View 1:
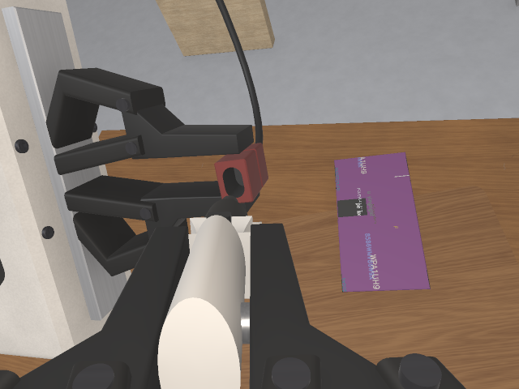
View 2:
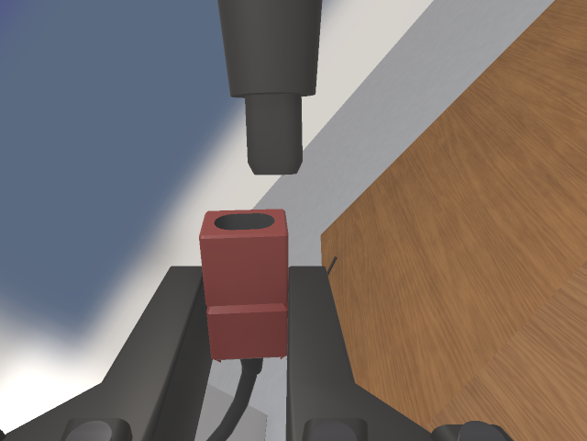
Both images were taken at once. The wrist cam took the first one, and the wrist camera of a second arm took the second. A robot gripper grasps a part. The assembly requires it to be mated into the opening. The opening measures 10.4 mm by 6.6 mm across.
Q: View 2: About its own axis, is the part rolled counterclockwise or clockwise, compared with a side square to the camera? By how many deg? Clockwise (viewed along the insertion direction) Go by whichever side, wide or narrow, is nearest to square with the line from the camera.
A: Clockwise, 7 degrees
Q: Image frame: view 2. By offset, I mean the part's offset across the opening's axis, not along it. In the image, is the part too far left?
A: No
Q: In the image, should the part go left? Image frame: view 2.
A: Yes
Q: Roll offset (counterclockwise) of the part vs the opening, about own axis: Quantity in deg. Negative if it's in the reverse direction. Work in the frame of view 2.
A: -9
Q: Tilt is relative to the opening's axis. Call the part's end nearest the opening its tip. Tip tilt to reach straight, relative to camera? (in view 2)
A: 14° away from the camera.
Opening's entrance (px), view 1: (233, 182)
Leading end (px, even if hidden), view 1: (230, 207)
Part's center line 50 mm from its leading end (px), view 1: (214, 293)
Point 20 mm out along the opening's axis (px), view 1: (213, 204)
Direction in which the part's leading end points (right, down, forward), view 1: [-0.01, -0.29, 0.96]
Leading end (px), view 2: (275, 173)
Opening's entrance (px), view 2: (244, 221)
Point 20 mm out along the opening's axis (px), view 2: (238, 102)
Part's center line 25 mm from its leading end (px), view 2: (270, 11)
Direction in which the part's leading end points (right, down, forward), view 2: [0.02, 0.98, 0.20]
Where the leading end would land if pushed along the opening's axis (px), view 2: (276, 219)
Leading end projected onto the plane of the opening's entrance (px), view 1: (237, 198)
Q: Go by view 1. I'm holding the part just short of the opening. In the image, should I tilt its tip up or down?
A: Up
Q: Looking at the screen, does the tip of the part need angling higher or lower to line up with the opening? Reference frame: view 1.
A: Higher
